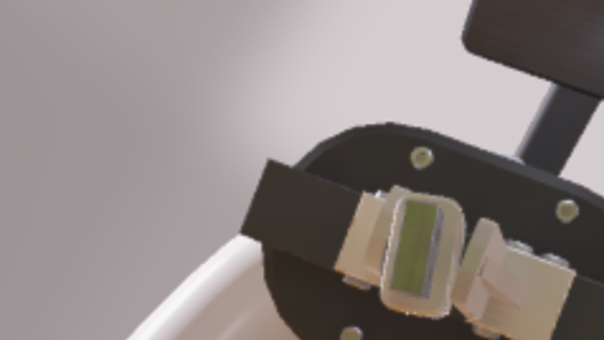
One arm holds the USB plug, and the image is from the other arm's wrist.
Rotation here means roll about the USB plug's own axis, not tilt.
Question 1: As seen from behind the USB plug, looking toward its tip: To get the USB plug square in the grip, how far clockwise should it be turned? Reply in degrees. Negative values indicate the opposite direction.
-11

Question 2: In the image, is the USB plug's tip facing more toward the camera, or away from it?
toward

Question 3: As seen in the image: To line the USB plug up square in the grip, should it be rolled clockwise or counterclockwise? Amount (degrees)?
clockwise, 11 degrees

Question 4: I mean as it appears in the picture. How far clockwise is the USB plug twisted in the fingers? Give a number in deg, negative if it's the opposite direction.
-11
